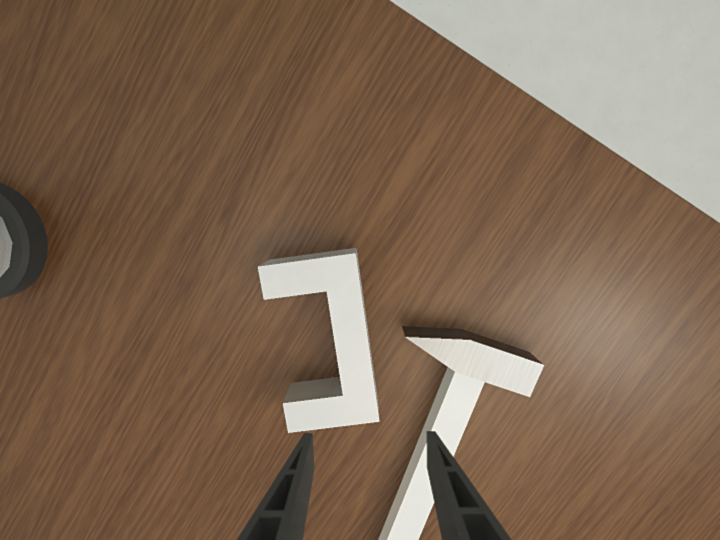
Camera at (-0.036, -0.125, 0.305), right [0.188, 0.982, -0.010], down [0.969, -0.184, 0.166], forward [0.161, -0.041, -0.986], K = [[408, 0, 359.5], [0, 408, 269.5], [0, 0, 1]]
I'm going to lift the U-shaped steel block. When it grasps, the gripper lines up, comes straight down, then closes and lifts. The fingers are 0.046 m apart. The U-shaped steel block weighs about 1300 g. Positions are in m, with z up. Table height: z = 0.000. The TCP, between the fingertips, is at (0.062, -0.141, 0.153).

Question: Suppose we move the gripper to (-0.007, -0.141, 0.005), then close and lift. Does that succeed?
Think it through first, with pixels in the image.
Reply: Open fingertips: (319, 245) and (381, 244)
Their height above the table: 0.005 m
Way in: a finger hits the U-shaped steel block at (310, 262).
Answer: No.
